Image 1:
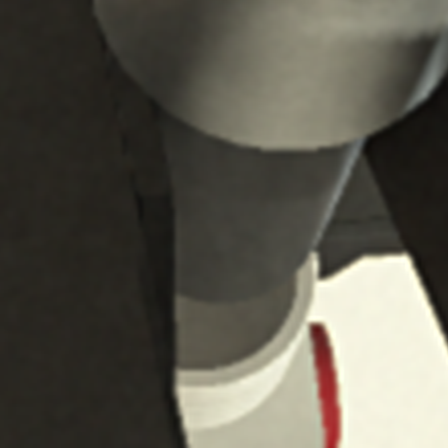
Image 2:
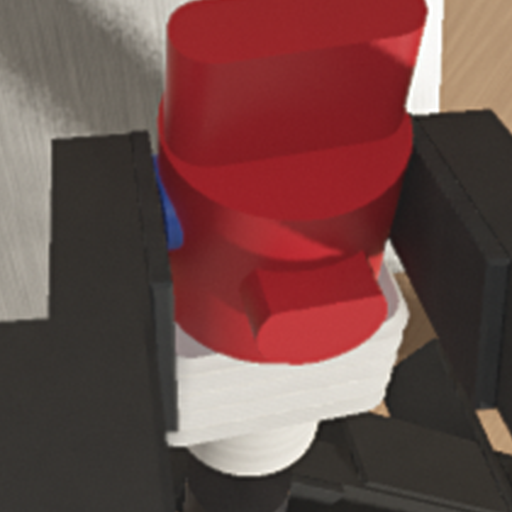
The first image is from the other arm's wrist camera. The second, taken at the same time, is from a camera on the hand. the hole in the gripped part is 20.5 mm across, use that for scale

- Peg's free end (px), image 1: (215, 198)
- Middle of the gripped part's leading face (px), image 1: (193, 268)
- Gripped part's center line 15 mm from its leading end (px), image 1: (183, 310)
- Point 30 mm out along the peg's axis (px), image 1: (188, 294)
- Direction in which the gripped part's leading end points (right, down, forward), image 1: [-0.03, -0.42, -0.91]
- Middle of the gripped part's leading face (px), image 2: (244, 409)
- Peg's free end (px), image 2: (239, 473)
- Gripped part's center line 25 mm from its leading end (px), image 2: (255, 325)
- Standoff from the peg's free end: 22.8 mm
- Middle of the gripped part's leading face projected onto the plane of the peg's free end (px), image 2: (236, 473)
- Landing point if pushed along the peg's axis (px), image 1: (214, 192)

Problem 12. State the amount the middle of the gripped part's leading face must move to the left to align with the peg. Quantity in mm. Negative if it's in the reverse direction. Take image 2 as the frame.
-0.5
